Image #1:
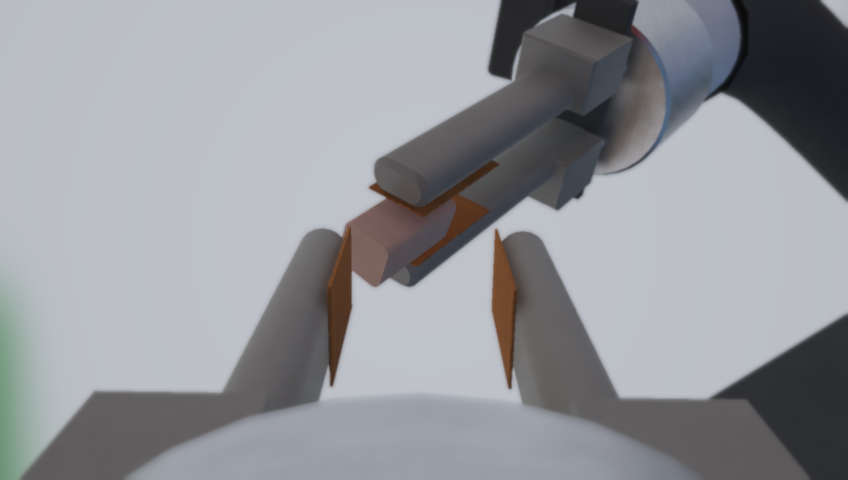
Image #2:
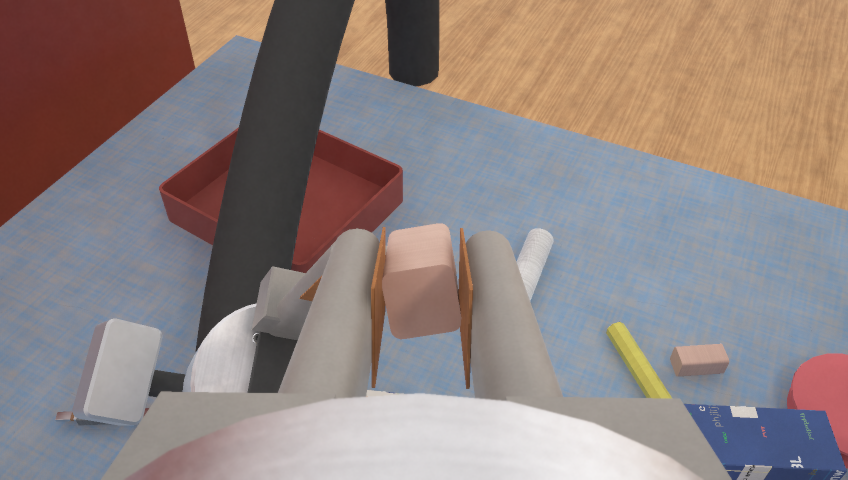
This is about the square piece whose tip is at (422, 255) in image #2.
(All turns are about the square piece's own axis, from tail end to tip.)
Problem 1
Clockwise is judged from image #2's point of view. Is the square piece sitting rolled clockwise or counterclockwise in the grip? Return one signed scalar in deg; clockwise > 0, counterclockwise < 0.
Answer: -10.4
